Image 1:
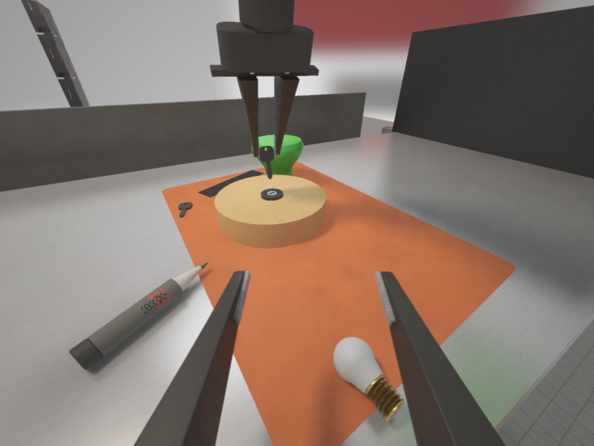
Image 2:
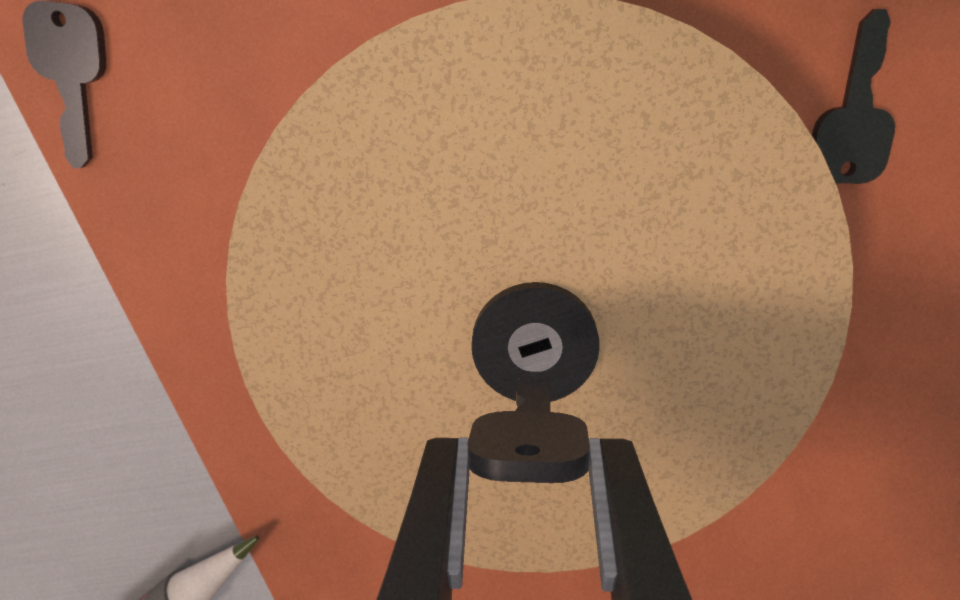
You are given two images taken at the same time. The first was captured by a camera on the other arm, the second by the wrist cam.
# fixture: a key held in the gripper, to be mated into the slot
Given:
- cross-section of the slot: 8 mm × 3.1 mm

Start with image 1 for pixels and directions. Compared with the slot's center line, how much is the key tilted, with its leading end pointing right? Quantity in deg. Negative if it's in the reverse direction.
+4
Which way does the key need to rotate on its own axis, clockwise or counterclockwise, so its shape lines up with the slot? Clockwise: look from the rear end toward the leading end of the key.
Counterclockwise
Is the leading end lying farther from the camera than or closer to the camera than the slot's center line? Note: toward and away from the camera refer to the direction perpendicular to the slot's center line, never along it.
Farther
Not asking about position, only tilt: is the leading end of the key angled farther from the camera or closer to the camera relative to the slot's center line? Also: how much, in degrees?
Closer, 7°
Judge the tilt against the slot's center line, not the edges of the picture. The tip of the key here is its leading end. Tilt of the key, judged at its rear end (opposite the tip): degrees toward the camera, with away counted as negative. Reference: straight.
-7°
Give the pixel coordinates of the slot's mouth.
(271, 193)
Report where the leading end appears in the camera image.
(270, 179)
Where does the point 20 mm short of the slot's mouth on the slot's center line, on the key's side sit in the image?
(271, 179)
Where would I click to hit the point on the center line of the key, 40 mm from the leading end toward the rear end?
(265, 148)
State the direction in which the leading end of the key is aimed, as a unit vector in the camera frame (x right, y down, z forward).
[0.10, 0.90, 0.43]
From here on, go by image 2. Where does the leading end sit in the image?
(533, 376)
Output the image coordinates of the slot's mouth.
(535, 347)
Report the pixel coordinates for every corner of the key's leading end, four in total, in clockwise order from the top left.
(528, 371), (538, 371), (538, 382), (528, 382)
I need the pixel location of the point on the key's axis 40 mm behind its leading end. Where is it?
(527, 461)
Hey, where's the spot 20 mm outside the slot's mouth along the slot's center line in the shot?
(537, 386)
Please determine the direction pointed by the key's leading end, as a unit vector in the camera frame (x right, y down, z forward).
[0.10, -0.22, 0.97]
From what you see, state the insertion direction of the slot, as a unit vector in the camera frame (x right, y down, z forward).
[0.05, -0.36, 0.93]
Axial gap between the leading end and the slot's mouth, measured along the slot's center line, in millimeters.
20.0 mm
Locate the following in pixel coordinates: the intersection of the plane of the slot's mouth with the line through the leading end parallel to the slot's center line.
(531, 338)
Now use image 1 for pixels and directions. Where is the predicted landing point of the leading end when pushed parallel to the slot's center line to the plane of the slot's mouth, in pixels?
(270, 192)
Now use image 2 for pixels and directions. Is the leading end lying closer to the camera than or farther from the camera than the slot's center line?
Closer
